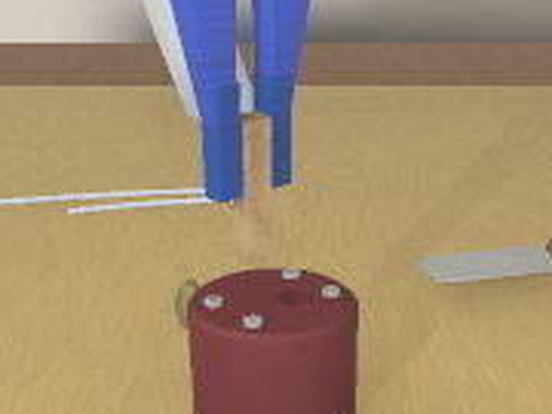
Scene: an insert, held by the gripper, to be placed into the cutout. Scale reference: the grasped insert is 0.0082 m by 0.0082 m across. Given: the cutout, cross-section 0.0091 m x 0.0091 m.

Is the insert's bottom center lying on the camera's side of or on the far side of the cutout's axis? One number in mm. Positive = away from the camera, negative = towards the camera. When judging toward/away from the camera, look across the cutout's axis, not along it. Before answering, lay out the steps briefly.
Bottom at (253, 259), cutout at (294, 297)
Gap along the axis ≈ 10.5 mm
Pushed straight in, it lands at (254, 292)
Its miss has a component of 6.0 px away from the camera
Scale that way ≈ 1.38 px/mm
Offset = 6.0 / 1.38 = 4.3 mm
=> +4.3
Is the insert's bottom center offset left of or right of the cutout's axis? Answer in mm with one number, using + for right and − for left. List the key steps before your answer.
Bottom at (253, 259), cutout at (294, 297)
Gap along the axis ≈ 10.5 mm
Pushed straight in, it lands at (254, 292)
Its miss has a component of 39.6 px left
Scale that way ≈ 3.38 px/mm
Offset = 39.6 / 3.38 = 11.7 mm
=> -11.7
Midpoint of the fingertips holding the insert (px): (249, 190)
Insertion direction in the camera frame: [-0.01, 0.88, 0.47]
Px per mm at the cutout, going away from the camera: 1.4
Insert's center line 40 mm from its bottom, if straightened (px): (249, 122)
